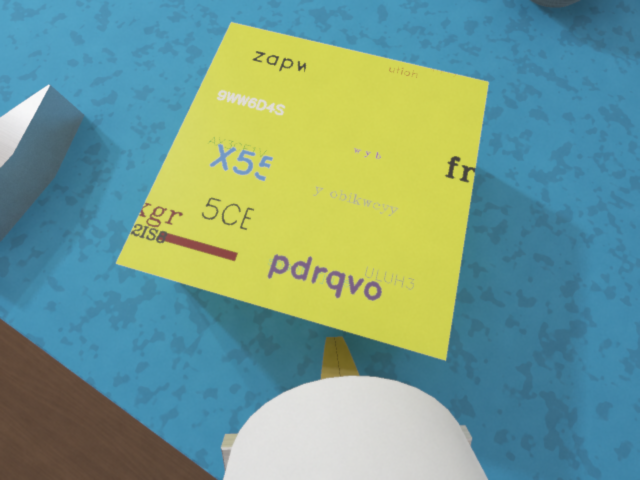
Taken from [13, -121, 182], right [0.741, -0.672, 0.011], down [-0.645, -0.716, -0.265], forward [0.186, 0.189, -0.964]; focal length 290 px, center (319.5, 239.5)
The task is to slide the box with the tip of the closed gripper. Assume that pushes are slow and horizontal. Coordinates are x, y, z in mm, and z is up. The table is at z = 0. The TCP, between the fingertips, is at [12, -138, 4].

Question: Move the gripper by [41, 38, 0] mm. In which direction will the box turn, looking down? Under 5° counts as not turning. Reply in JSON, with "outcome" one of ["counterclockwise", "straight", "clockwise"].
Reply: {"outcome": "counterclockwise"}

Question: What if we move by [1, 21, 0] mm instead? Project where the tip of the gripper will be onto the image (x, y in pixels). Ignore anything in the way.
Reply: [311, 313]

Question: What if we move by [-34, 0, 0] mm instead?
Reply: [289, 386]

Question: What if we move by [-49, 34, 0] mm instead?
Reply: [231, 356]

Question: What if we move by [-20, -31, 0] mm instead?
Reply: [345, 412]

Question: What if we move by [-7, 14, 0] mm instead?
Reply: [309, 332]

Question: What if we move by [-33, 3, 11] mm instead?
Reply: [286, 383]

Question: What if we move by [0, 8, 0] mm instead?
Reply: [325, 332]
